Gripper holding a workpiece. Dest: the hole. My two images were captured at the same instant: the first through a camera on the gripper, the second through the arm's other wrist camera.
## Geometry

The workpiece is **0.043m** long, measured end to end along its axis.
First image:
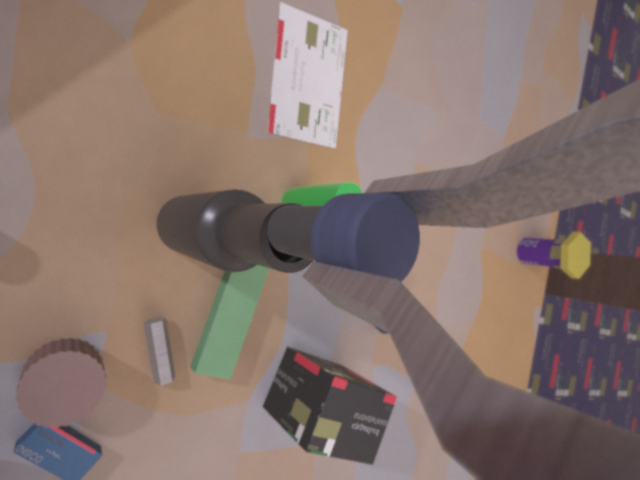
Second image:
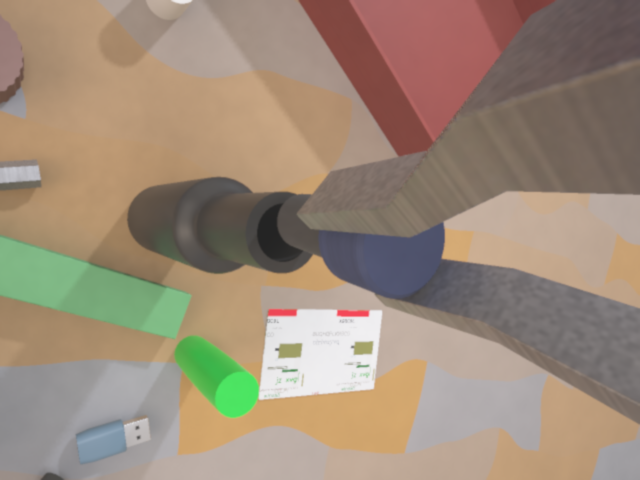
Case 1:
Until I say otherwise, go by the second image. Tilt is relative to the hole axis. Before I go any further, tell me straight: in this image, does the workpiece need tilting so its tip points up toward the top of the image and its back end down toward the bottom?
No

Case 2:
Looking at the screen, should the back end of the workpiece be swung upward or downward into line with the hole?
upward

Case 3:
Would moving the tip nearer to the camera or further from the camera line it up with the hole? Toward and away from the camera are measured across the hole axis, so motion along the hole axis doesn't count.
nearer

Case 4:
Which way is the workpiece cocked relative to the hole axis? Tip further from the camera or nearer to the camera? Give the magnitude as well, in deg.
further, 1°

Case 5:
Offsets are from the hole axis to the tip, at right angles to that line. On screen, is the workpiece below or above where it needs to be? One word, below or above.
above
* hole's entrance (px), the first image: [291, 238]
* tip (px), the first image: [288, 229]
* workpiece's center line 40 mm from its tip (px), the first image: [380, 241]
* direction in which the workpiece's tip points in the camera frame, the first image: [-0.58, -0.09, 0.81]
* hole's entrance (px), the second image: [284, 232]
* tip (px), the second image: [302, 220]
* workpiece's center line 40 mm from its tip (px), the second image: [396, 242]
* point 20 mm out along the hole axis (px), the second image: [322, 237]
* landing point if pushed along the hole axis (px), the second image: [294, 220]
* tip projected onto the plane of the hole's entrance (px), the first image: [282, 228]

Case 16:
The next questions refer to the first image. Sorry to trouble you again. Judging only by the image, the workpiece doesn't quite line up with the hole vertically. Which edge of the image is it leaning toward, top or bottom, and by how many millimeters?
Top, 2.6 mm

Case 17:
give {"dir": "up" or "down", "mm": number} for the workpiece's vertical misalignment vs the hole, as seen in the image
{"dir": "up", "mm": 2.6}
